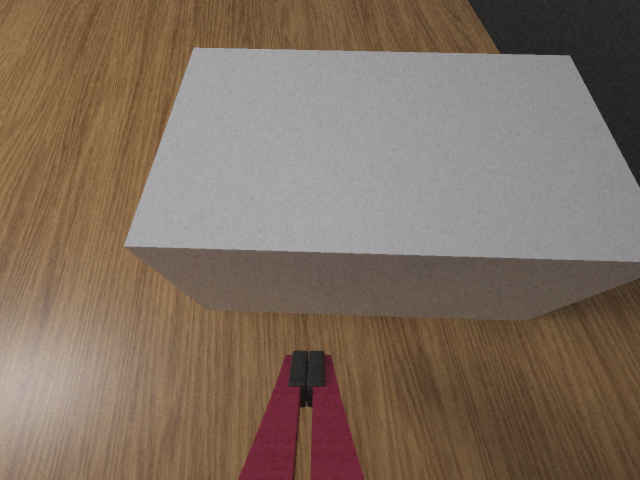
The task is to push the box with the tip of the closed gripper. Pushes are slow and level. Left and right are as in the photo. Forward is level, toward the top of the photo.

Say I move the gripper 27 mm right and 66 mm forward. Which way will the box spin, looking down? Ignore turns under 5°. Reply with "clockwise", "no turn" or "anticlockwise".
no turn

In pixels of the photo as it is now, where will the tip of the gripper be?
(365, 219)

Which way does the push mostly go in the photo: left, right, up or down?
up

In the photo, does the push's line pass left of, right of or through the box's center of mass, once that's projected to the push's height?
Through it

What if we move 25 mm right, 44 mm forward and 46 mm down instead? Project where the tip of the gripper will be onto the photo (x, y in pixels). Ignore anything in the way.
(353, 290)

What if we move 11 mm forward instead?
(308, 331)

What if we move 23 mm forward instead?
(309, 304)

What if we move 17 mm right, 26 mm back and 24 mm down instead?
(348, 432)

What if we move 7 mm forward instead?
(308, 342)

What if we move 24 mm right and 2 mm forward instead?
(367, 354)

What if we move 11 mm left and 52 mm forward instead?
(287, 244)
